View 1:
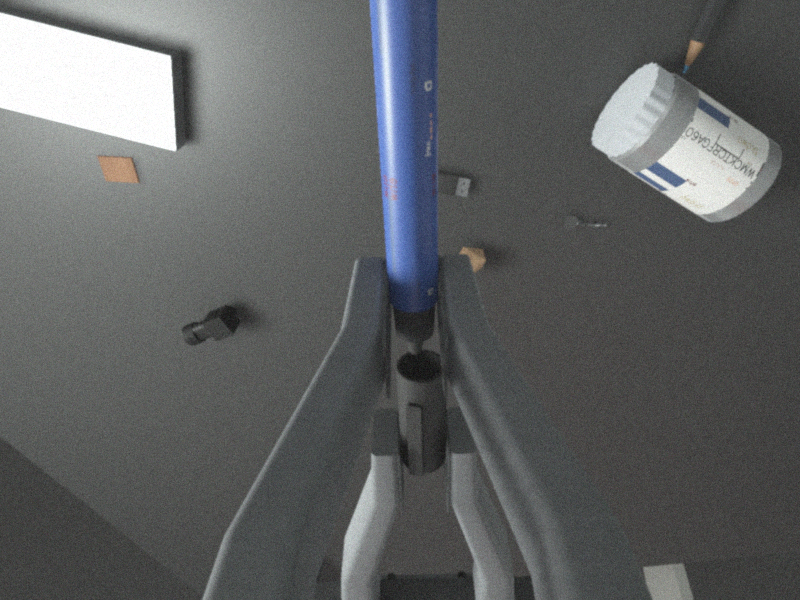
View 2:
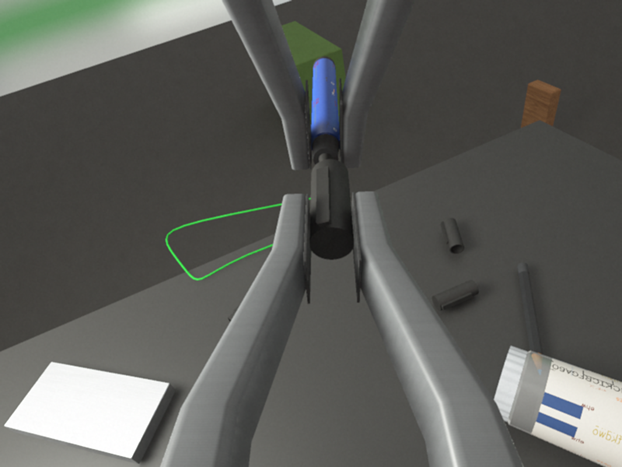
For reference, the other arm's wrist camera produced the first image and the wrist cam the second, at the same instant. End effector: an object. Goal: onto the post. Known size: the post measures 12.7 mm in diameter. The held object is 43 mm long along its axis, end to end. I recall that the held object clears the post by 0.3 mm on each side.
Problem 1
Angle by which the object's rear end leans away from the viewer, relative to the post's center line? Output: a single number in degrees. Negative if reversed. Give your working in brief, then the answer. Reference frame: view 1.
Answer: Leading end at (421, 365)
30 mm back along its center line: (423, 430)
If it were straight, that would be at (423, 430)
The difference has a component of 0.0 px away from the viewer
At about 2.25 px/mm, that's 0.0 / 2.25 = 0.0 mm
Its rear end leans asin(0.0 / 30) = 0° that way
Answer: 0
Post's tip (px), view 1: (415, 350)
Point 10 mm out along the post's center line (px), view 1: (416, 374)
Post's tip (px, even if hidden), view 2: (325, 168)
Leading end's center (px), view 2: (329, 174)
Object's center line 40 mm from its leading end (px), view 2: (331, 238)
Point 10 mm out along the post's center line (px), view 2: (326, 181)
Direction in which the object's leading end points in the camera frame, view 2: [0.01, -0.68, 0.73]
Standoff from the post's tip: 5.7 mm
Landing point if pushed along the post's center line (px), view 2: (329, 167)
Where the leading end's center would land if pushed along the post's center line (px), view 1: (420, 351)
